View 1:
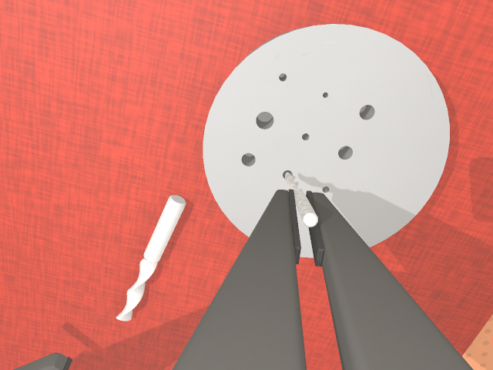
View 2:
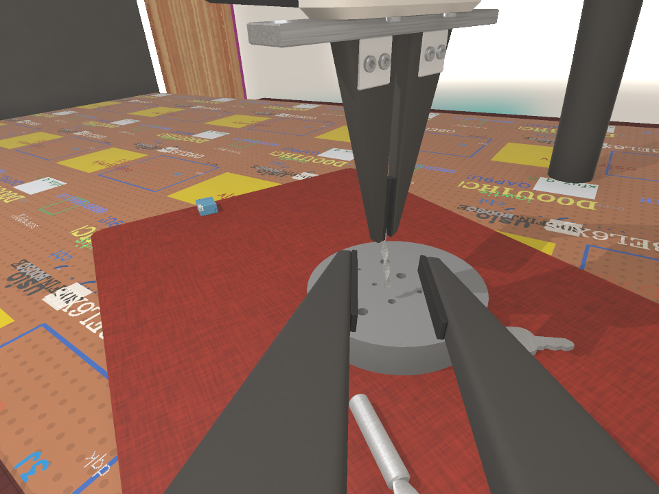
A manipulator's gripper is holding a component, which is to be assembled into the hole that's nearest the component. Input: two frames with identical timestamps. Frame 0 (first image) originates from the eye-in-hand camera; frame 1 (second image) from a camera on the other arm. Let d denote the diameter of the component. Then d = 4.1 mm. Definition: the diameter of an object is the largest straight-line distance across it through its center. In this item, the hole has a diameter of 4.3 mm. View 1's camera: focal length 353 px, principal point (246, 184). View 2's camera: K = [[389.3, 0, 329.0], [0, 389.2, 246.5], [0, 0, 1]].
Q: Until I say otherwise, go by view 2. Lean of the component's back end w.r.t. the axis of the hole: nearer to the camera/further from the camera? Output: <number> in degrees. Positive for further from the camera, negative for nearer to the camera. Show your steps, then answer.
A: If it were straight, the component would be seen about 54° from end-on
It's seen about 62° from end-on
Its back end leans 62 - 54 = 8° further from the camera, so its leading end points nearer to the camera
So: 8
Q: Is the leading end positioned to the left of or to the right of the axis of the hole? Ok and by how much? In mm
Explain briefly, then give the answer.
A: Leading end at (387, 286), hole at (391, 301)
Gap along the axis ≈ 8.7 mm
Pushed straight in, it lands at (387, 299)
Its miss has a component of 4.3 px to the left
Scale that way ≈ 1.82 px/mm
Offset = 4.3 / 1.82 = 2.4 mm
So: left, 2.4 mm
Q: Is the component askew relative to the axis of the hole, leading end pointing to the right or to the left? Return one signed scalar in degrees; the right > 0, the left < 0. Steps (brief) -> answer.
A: Leading end at (387, 286)
20 mm back along its center line: (384, 253)
If it were straight, that would be at (388, 255)
The difference has a component of 4.3 px to the left
At about 1.93 px/mm, that's 4.3 / 1.93 = 2.2 mm
Its back end leans asin(2.2 / 20) = 6° that way, so its leading end points to the right
So: 6
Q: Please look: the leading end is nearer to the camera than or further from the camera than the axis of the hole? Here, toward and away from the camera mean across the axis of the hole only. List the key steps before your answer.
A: View 2: leading end at (387, 286), hole at (391, 301)
View 1: leading end at (289, 176), hole at (287, 174)
Let g be the gap along the axis, d the offset away from view 2's camera, and s the offset to the right in view 2
s ≈ -2.3 mm
In view 2 it looks 7.9 mm out along the axis: 0.79 g + 0.61 d = 7.9
In view 1 it looks 0.5 mm across the axis (right is positive): 0.91 d + 0.41 s = 0.5
Solving: g = 8.8 mm, d = 1.6 mm
So: further
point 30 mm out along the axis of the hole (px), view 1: (292, 205)
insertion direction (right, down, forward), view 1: [0.05, -0.40, 0.92]
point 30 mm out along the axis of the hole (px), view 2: (393, 255)
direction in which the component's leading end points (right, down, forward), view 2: [0.14, 0.92, 0.37]
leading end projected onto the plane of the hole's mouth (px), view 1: (287, 168)
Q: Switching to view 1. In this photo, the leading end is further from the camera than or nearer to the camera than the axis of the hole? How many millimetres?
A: nearer, 2.8 mm
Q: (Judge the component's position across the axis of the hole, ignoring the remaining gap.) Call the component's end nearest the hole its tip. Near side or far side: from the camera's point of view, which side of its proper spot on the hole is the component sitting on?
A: Near side
